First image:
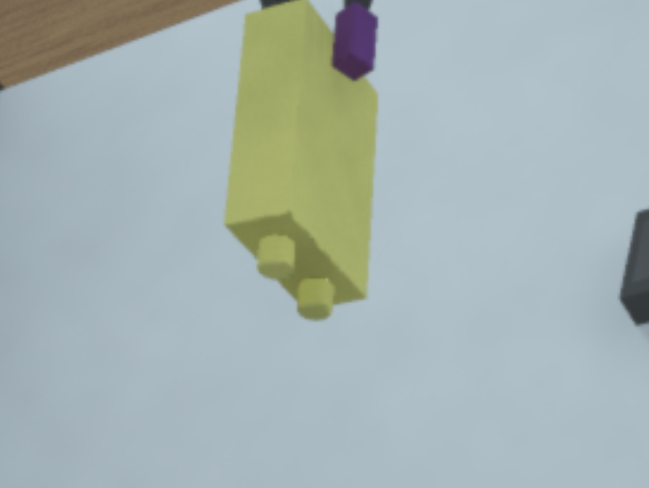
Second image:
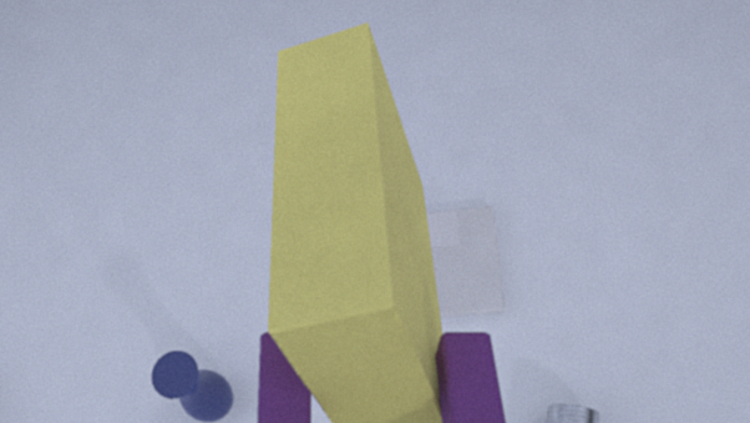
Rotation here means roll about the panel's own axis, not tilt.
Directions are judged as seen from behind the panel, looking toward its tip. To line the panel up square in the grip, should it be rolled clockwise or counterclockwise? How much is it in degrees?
20° clockwise
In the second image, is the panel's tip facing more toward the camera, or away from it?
Away
